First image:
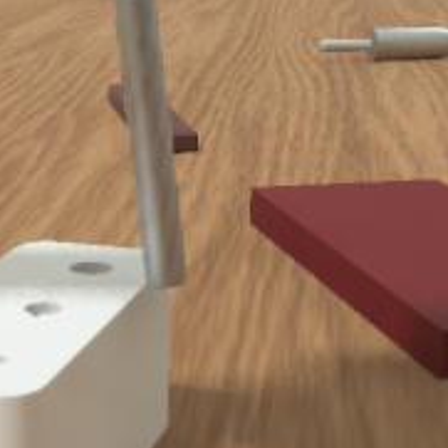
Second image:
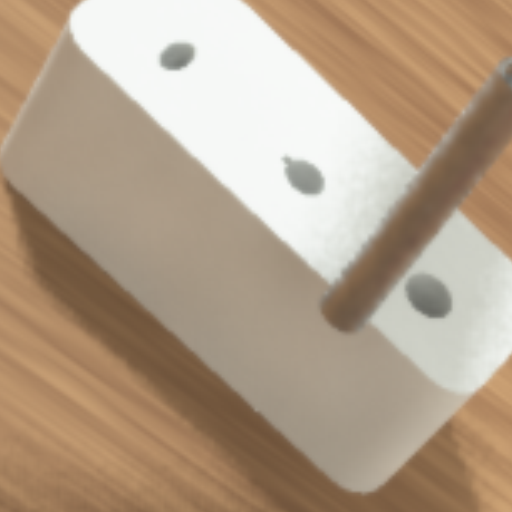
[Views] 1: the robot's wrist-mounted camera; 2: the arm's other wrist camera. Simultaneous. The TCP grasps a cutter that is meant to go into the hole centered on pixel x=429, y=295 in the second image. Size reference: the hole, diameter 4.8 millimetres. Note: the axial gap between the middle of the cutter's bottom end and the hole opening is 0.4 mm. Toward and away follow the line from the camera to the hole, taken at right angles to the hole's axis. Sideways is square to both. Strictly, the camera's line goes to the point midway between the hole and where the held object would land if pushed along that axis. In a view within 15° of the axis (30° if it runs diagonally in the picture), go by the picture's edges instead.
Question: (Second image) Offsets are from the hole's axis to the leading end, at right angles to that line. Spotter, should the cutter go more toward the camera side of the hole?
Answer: No
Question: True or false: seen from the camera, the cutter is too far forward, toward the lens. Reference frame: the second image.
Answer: True
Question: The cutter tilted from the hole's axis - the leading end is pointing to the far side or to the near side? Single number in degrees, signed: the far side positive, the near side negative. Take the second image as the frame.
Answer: -7
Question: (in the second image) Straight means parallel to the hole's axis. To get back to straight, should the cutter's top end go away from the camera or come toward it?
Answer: Toward
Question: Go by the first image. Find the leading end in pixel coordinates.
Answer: (167, 283)
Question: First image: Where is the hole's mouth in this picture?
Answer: (91, 267)
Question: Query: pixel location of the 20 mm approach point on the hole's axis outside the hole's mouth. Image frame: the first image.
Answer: (91, 86)
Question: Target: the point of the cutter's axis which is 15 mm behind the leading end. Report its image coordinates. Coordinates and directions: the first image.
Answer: (151, 143)
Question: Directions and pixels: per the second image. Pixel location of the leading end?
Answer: (339, 316)
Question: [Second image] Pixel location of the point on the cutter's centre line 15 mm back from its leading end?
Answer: (425, 205)
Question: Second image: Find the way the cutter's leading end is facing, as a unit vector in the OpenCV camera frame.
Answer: [-0.57, 0.52, 0.63]
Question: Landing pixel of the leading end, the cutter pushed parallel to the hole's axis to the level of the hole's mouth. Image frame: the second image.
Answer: (338, 318)
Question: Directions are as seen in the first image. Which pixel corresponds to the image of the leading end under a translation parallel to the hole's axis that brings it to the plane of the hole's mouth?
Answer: (167, 286)
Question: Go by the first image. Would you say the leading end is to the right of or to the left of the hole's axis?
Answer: Right
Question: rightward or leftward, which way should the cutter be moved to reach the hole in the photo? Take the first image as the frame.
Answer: leftward
